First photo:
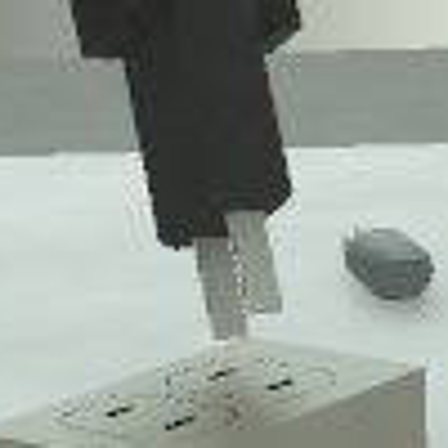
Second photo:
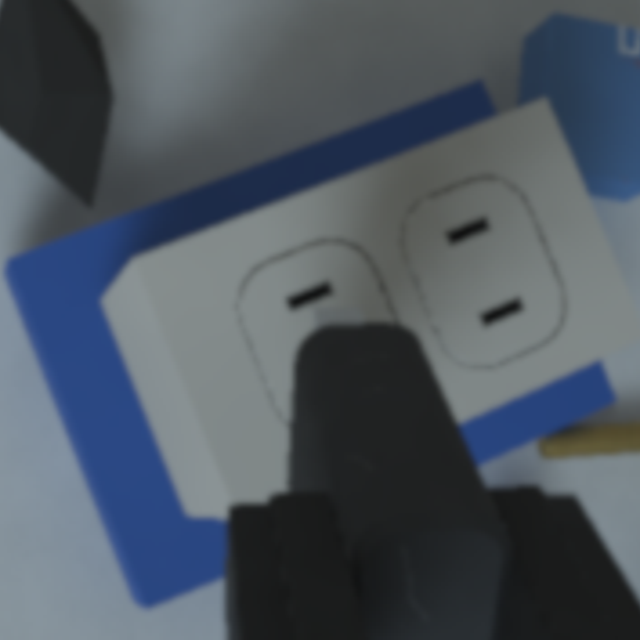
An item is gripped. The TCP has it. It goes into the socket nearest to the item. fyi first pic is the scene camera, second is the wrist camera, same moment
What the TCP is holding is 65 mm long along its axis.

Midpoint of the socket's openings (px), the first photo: (251, 379)
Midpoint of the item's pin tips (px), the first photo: (248, 326)
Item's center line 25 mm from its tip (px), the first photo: (219, 185)
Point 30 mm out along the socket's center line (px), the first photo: (248, 202)
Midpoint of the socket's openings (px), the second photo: (326, 337)
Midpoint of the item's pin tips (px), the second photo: (332, 355)
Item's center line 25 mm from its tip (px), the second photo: (362, 444)
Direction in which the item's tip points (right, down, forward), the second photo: [-0.01, -0.31, 0.95]
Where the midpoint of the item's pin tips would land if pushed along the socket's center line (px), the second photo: (318, 360)
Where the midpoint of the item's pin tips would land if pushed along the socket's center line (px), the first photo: (249, 374)
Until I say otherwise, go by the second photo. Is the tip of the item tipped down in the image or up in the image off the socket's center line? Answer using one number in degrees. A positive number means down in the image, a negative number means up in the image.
-31
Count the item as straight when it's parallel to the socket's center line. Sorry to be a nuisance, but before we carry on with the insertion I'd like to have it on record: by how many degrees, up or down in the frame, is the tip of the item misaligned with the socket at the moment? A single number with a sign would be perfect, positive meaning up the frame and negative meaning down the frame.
+31°
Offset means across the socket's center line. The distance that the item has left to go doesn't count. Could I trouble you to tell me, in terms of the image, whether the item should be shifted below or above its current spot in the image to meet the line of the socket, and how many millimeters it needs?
Above, 3.2 mm
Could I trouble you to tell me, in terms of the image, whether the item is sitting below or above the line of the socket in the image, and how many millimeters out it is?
Below, 3.2 mm
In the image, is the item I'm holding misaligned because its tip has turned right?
Yes
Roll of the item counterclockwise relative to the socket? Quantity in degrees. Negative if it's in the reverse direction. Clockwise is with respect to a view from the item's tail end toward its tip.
-20
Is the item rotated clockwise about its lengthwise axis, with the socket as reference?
Yes
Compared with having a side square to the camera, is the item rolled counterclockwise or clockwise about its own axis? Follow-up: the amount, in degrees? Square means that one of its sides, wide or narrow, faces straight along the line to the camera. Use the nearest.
20° clockwise
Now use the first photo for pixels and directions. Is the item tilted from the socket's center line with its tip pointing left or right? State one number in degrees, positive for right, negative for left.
10
